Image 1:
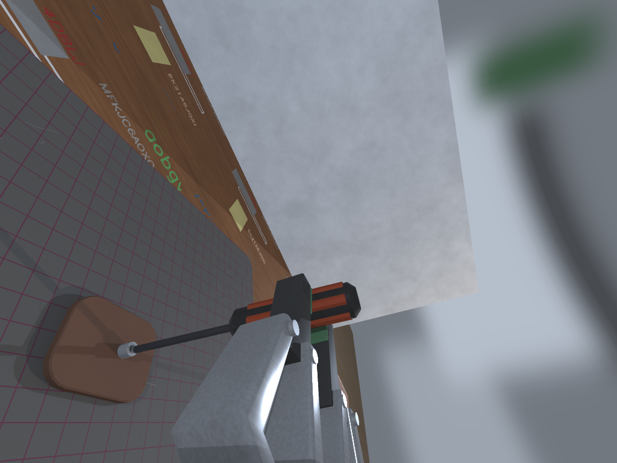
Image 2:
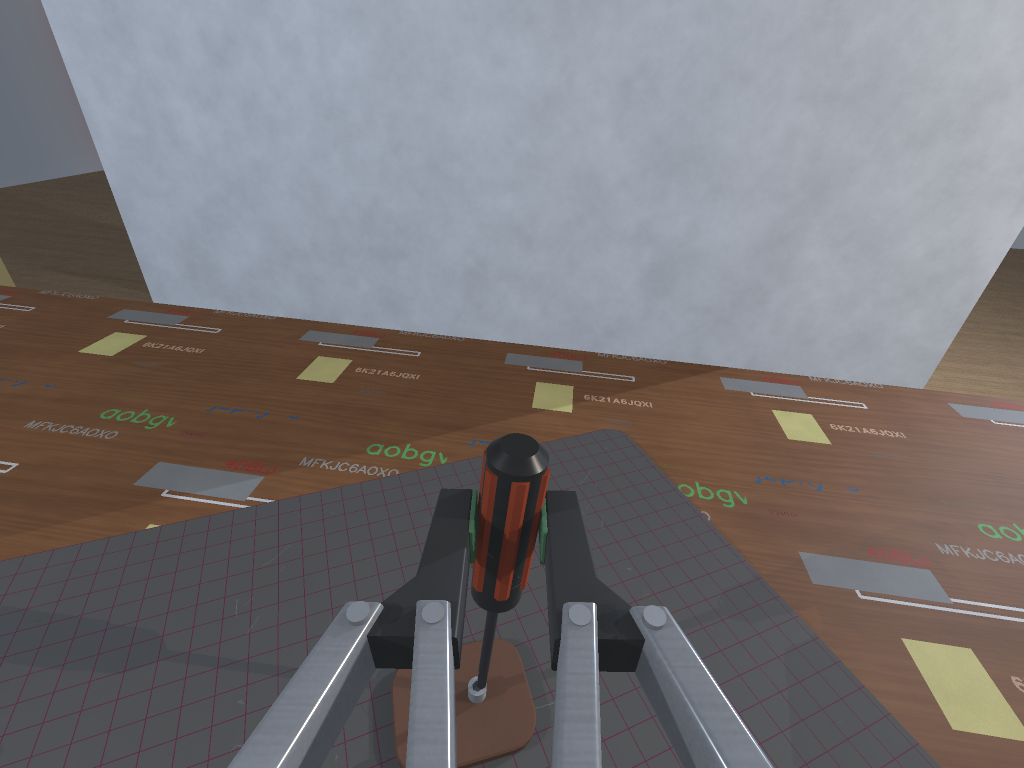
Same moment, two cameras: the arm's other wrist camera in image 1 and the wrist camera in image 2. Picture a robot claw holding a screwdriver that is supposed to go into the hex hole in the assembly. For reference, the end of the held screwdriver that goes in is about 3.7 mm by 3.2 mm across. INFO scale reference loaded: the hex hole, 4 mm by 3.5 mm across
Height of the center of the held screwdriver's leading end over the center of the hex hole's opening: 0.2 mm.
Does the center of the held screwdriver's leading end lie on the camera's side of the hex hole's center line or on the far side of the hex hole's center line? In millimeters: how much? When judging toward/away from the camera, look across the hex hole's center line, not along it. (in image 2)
Far side, 0.4 mm
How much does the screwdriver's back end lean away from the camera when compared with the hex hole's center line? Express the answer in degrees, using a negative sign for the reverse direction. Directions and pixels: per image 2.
+1
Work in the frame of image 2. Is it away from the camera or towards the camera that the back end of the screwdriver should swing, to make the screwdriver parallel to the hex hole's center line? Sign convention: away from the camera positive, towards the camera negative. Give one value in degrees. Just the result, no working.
-1
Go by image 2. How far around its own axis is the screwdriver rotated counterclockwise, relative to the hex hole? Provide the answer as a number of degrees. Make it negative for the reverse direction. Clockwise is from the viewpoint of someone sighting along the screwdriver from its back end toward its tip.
-16
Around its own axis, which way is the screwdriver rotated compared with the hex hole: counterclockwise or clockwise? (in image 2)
Clockwise
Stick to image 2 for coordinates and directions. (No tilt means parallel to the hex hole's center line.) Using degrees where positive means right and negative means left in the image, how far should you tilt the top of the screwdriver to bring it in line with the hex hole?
-4°
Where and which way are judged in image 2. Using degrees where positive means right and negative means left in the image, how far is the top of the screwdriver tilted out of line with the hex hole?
4°
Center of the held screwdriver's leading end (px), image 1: (135, 349)
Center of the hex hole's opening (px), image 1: (132, 348)
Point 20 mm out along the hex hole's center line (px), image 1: (167, 339)
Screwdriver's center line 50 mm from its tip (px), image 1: (228, 328)
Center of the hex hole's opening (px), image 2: (477, 686)
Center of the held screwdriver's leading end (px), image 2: (481, 684)
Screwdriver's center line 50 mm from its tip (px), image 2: (494, 600)
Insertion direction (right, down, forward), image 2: [-0.06, 0.84, 0.54]
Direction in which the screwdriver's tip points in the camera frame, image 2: [-0.12, 0.85, 0.52]
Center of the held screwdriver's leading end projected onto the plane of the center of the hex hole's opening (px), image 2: (481, 685)
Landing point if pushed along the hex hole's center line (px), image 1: (134, 349)
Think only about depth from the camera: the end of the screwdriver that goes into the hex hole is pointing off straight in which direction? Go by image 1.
Toward the camera
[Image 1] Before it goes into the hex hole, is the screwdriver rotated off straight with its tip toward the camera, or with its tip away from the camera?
It's rotated with its tip toward the camera.
